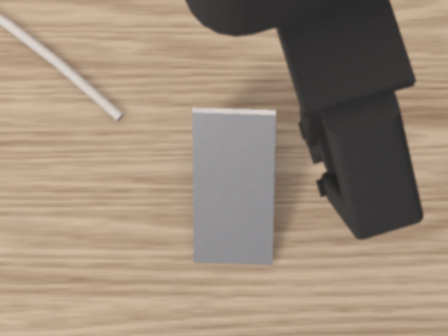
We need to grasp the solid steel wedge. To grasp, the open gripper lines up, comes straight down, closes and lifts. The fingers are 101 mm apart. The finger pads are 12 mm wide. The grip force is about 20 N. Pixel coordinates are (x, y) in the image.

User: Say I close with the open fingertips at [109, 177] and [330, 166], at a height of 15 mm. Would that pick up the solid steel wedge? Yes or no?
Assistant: Yes
